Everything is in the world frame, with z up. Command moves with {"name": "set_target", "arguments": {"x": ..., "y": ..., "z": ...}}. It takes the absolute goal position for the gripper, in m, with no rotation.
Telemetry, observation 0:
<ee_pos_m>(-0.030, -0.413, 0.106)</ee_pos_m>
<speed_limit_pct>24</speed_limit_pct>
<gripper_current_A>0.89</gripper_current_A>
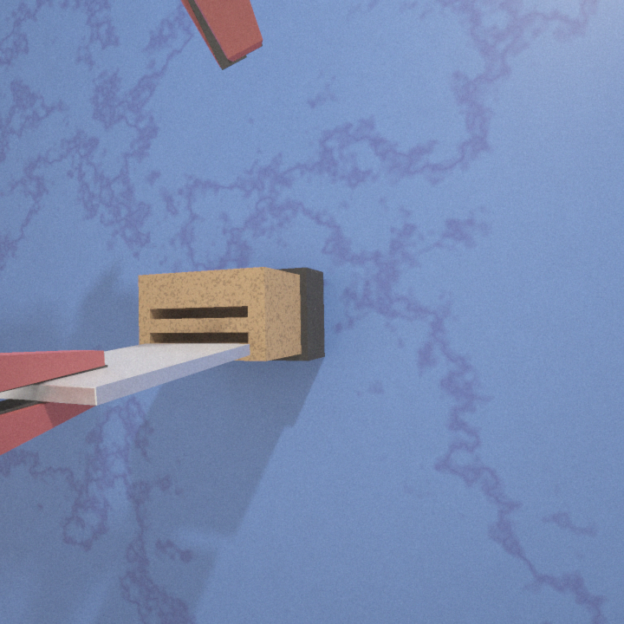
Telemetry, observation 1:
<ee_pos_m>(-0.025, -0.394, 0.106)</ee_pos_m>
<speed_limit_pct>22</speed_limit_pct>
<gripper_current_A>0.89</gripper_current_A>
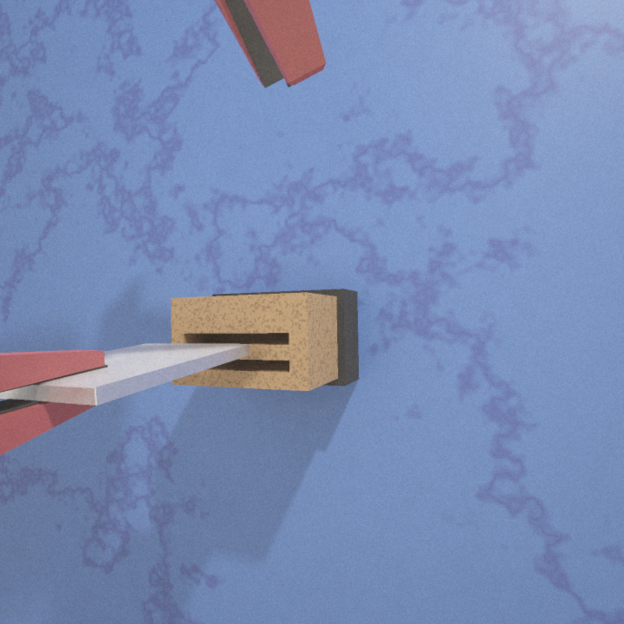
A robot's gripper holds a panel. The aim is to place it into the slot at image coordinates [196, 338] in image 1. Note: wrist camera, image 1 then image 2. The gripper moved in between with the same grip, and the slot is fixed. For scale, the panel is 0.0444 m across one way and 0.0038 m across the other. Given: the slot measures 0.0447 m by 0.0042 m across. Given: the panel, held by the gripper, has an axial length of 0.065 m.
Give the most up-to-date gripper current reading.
0.89 A

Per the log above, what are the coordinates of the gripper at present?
(-0.025, -0.394, 0.106)

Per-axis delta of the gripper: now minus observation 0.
(0.005, 0.019, 0.000)
